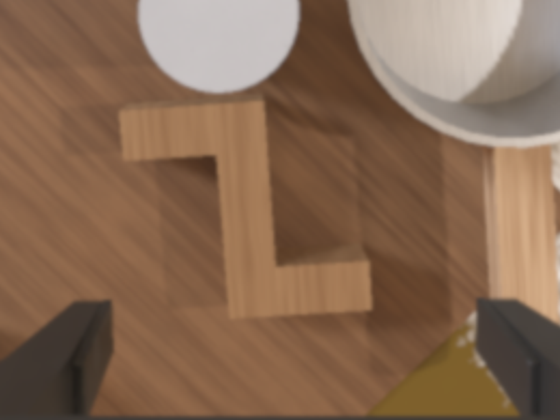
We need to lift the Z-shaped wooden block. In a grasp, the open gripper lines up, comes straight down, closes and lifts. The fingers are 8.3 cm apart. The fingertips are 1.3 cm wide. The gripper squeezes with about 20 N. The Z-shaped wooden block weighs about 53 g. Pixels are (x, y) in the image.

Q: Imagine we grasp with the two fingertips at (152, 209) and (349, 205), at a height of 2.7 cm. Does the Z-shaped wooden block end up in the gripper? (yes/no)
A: no
